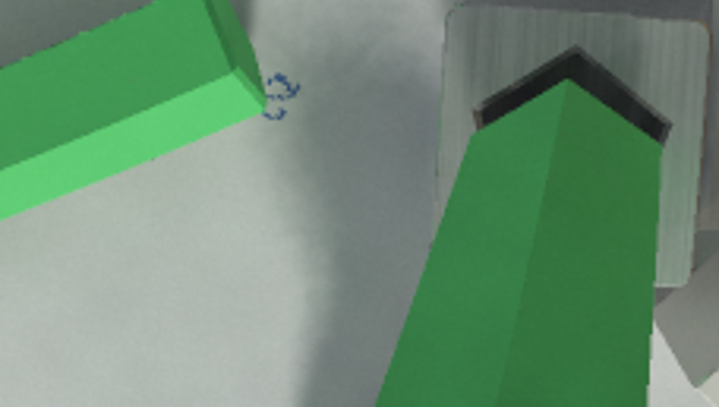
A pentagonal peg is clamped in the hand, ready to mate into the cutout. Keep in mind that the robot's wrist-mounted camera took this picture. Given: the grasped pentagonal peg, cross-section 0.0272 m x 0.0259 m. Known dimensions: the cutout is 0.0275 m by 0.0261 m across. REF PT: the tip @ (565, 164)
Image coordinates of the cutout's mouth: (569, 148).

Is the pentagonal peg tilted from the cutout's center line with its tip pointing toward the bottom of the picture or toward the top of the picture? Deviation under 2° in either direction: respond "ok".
Up

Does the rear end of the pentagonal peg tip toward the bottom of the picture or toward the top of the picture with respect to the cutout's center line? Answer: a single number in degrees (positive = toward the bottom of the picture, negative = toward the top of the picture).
16

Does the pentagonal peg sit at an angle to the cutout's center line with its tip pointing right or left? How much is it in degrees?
Left, 1°

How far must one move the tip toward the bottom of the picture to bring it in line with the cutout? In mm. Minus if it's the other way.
-1.5

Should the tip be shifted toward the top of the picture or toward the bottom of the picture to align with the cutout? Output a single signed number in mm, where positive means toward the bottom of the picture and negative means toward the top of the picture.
-1.5

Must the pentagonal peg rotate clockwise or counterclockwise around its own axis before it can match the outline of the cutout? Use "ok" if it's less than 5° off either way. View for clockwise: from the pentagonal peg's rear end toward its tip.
ok

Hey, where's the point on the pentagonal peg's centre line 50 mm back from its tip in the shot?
(526, 364)

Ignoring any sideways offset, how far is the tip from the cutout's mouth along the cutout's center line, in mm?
Hard to tell from nearly end-on: probably 0 to 14 mm. A side view would settle it.

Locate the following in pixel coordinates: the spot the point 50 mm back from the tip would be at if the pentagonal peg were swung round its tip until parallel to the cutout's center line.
(514, 256)

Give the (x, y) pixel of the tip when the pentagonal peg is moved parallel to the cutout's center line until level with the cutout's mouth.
(569, 158)
